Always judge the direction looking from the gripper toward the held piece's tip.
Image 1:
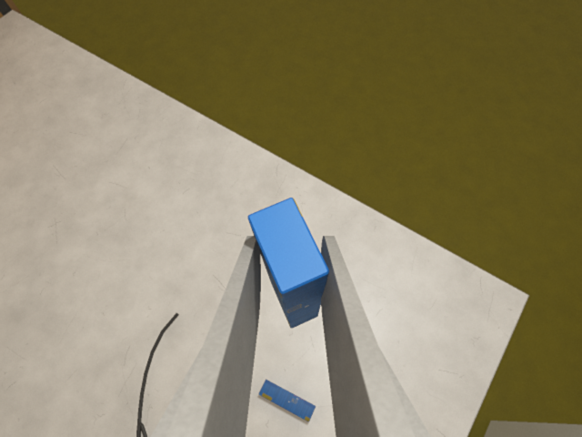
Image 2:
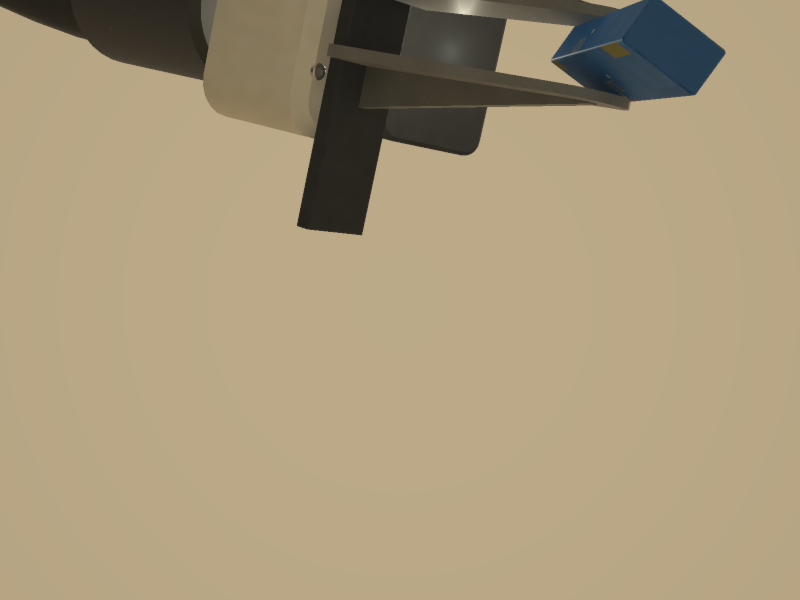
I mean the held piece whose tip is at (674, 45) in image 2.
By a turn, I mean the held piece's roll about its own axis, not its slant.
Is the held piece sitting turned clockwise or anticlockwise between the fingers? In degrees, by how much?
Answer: 24 deg anticlockwise

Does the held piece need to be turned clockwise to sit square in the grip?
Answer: yes

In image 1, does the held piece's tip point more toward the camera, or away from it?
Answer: away
